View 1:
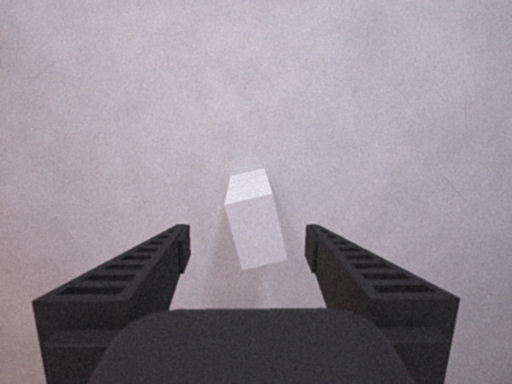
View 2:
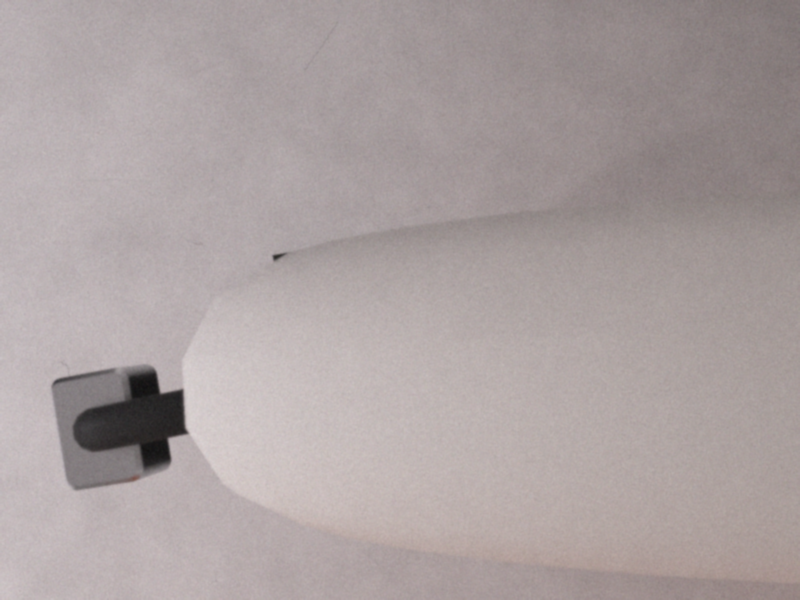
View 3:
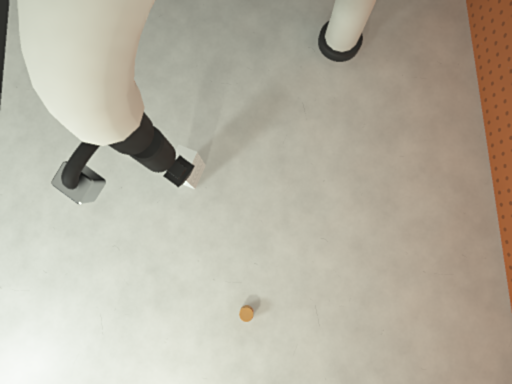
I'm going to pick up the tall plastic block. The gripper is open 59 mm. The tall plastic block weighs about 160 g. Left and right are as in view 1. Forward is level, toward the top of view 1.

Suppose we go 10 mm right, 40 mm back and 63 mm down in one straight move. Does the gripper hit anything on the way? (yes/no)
no
